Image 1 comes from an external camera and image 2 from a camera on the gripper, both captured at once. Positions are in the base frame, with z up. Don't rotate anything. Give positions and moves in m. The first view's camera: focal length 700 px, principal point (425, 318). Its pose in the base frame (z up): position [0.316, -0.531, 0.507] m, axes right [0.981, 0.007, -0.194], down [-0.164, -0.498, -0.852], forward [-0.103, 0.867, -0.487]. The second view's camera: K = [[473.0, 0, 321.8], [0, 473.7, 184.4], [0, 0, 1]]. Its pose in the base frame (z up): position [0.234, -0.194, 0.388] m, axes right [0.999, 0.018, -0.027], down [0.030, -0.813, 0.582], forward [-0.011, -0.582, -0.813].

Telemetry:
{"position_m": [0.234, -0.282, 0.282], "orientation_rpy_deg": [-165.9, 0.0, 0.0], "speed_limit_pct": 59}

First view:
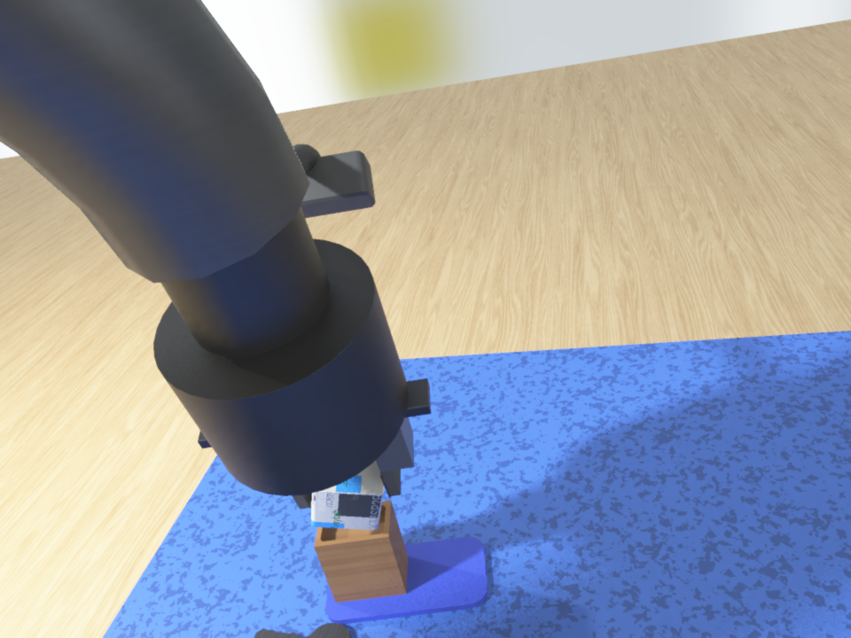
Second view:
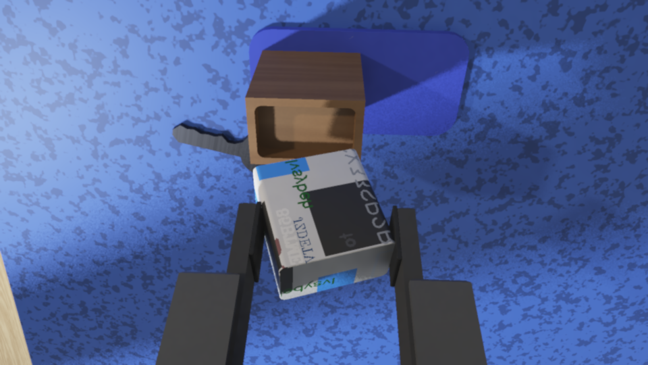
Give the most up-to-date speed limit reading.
59%
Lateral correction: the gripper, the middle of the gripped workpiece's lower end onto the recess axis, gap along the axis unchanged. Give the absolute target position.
[0.233, -0.275, 0.282]
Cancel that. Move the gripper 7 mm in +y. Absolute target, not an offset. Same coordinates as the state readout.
[0.234, -0.275, 0.282]
